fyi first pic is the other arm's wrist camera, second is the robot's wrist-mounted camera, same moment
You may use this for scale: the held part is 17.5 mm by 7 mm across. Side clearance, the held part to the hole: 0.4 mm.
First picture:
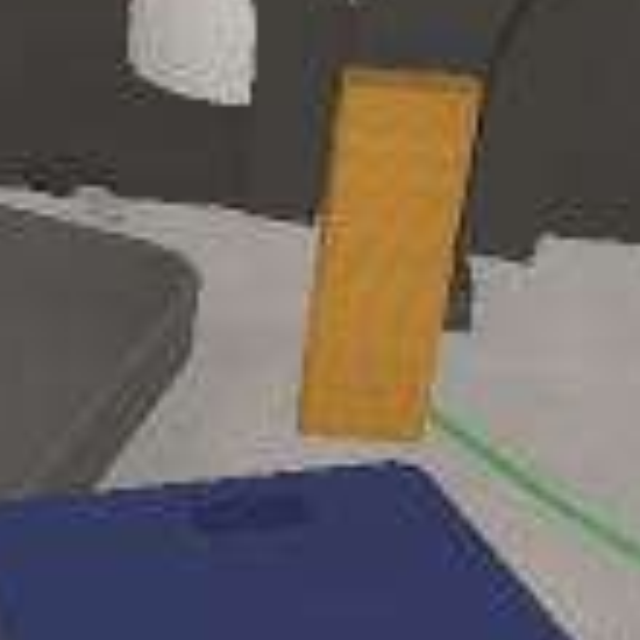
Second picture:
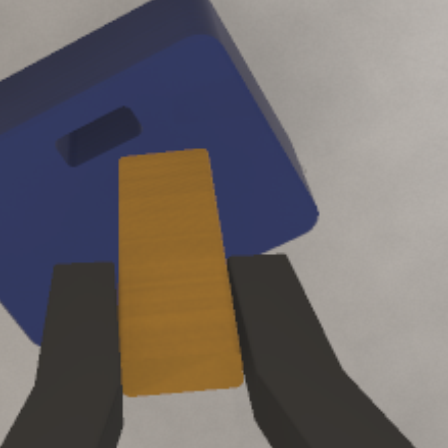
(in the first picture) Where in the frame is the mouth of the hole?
[252, 513]
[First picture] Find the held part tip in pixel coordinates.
[358, 426]
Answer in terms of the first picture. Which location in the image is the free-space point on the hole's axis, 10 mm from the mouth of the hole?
[261, 454]
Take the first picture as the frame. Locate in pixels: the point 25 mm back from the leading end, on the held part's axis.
[382, 269]
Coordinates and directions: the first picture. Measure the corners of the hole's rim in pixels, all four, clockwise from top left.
[183, 504], [299, 491], [321, 522], [203, 535]
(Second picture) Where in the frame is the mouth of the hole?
[98, 137]
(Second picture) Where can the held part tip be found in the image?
[164, 167]
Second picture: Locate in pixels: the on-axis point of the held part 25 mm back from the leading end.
[171, 251]
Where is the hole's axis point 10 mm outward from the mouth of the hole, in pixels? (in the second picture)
[98, 162]
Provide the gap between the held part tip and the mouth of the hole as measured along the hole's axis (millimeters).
16
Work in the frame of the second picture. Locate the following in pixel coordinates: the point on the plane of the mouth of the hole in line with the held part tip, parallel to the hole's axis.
[158, 126]
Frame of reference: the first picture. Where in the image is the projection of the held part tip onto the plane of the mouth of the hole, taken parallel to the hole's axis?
[341, 521]
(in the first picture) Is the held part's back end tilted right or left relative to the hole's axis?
left
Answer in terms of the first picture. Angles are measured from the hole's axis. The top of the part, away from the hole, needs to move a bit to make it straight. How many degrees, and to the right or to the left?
1.6° to the right
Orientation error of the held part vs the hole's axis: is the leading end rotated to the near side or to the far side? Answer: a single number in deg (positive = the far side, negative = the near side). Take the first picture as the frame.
1.9
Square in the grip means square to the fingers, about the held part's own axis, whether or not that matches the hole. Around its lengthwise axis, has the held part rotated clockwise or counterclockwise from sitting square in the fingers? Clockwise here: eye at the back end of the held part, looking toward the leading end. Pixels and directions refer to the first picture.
counterclockwise
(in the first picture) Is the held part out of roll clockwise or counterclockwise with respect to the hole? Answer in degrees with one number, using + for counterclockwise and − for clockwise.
-22.2
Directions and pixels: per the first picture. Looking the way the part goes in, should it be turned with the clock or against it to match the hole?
Against it
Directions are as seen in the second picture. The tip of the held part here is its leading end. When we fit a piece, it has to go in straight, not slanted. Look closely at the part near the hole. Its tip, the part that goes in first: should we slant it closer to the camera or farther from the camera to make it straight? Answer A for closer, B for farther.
B
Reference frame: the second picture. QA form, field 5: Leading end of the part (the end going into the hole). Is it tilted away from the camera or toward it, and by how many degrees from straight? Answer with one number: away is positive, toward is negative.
-1.8°
